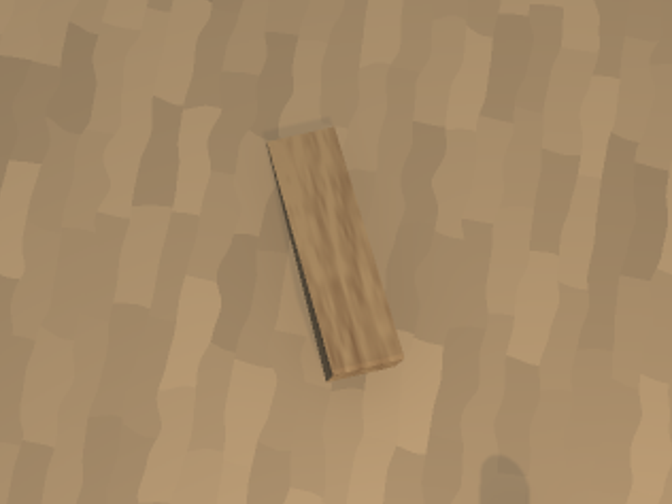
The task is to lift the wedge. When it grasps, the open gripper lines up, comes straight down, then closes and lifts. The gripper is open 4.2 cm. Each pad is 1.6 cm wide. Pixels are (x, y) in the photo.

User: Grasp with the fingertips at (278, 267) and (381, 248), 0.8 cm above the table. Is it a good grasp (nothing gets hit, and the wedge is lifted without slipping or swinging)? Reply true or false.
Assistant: true
